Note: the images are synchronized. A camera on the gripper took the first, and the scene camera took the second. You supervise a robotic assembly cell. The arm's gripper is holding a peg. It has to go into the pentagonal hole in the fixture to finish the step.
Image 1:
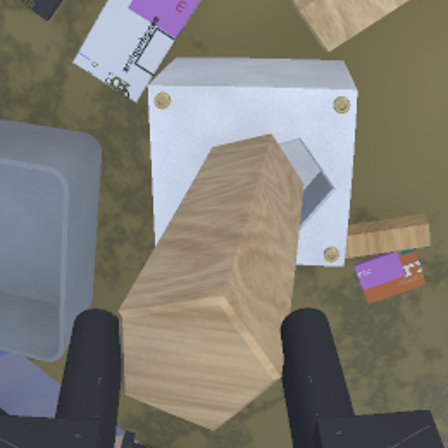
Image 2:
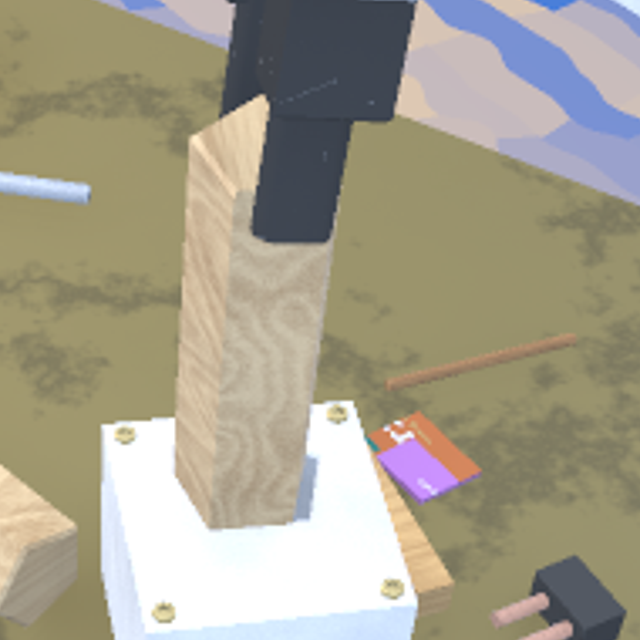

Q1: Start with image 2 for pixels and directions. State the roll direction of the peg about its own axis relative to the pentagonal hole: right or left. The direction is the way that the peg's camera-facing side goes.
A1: left
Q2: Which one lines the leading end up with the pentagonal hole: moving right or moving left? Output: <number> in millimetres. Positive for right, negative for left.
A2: 3.6
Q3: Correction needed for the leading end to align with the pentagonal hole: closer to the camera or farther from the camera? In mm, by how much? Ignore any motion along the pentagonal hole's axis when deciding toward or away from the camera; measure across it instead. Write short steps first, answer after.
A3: Image 2: leading end at (241, 486), pentagonal hole at (256, 479)
Image 1: leading end at (252, 178), pentagonal hole at (281, 187)
Let g be the gap along the axis, d the offset away from image 2's camera, and s the offset to the right in image 2
s ≈ -3.6 mm
In image 2 it looks -2.4 mm out along the axis: 0.7 g + 0.71 d = -2.4
In image 1 it looks -10.4 mm across the axis (right is positive): 0.97 d - 0.24 s = -10.4
Solving: g = 8.3 mm, d = -11.6 mm
So: farther, 11.6 mm
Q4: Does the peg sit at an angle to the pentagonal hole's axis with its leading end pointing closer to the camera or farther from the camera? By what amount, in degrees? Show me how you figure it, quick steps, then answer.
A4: If it were straight, the peg would be seen about 44° from end-on
It's seen about 42° from end-on
Its back end leans 44 - 42 = 2° closer to the camera, so its leading end points farther from the camera
So: farther, 2°
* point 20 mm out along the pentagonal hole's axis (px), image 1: (280, 208)
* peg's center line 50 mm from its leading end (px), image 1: (233, 238)
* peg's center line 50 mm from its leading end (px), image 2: (254, 350)
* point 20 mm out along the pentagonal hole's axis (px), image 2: (261, 425)
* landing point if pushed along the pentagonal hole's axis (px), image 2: (239, 509)
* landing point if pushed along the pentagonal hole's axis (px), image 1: (254, 170)
